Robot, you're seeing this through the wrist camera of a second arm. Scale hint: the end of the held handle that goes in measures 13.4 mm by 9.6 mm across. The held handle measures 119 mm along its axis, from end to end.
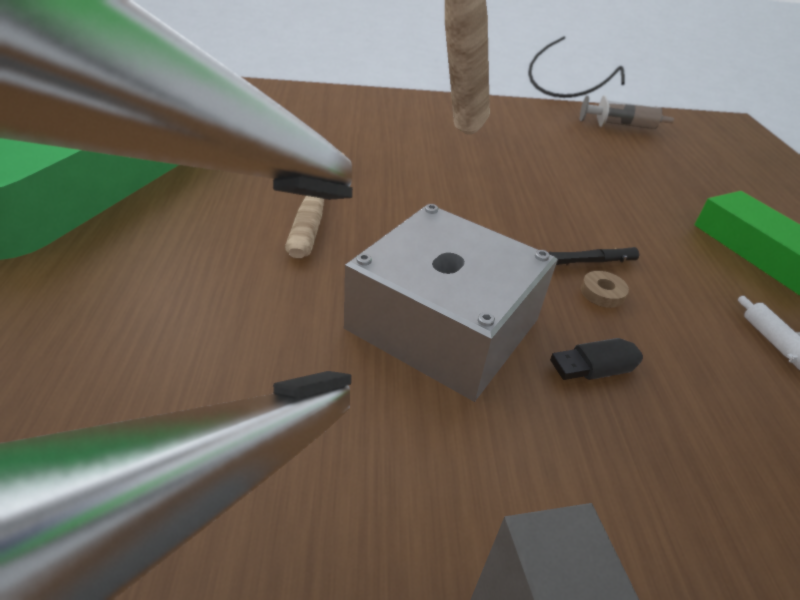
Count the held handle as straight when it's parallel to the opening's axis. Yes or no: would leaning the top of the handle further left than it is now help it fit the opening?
no
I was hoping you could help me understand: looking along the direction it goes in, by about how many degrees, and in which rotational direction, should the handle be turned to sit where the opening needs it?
10.2° counterclockwise
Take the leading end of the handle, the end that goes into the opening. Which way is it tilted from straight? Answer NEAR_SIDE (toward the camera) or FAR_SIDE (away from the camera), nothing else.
FAR_SIDE
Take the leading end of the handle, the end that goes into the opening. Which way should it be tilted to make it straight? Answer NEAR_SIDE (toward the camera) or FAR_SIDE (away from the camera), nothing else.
NEAR_SIDE
